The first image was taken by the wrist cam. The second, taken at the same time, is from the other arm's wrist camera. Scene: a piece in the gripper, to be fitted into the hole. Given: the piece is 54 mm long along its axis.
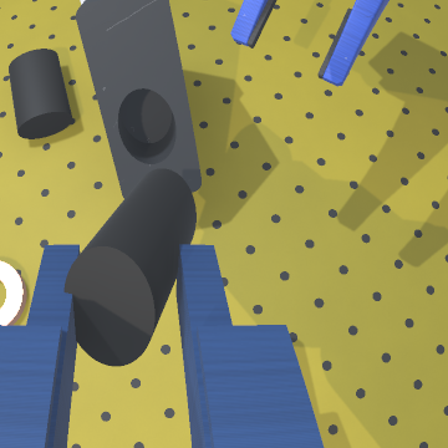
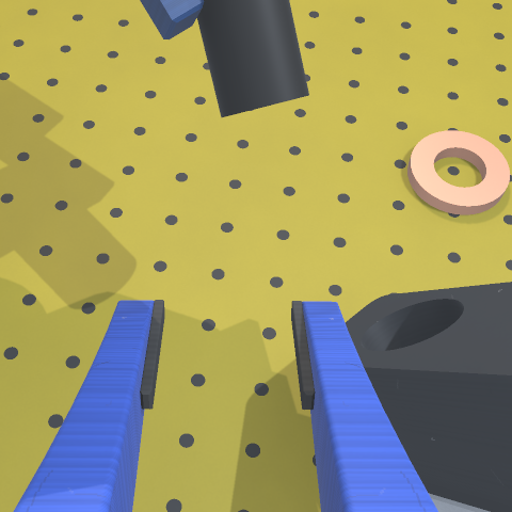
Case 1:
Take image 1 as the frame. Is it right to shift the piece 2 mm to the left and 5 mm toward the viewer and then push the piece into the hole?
No. Swing the piece's tail end 16° to the right and 9° away from the viewer, pivoting on its tip. Roll it 12° anticlockwise, as seen from its tail end. Then make that move, and push it straight in.

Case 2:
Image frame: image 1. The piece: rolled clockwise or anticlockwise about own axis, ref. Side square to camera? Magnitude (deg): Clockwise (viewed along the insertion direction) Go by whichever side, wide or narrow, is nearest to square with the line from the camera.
anticlockwise, 25°
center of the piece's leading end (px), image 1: (162, 217)
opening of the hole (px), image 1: (147, 127)
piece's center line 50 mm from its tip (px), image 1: (113, 302)
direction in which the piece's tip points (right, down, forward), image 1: [0.29, -0.49, 0.82]
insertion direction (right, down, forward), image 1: [0.00, -0.61, 0.79]
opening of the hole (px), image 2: (409, 324)
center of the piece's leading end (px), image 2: (264, 106)
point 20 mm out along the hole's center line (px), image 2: (373, 262)
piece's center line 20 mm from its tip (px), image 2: (245, 26)
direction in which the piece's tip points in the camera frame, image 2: [0.24, 0.94, 0.25]
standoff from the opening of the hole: 69 mm
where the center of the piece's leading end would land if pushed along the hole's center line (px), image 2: (394, 328)
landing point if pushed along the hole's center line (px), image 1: (153, 136)

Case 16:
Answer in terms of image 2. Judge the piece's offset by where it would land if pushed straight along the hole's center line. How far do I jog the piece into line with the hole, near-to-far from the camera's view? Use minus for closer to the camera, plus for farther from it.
-3 mm

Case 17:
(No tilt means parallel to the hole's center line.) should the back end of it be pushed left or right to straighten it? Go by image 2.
left

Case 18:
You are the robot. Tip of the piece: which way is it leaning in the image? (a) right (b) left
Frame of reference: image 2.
b
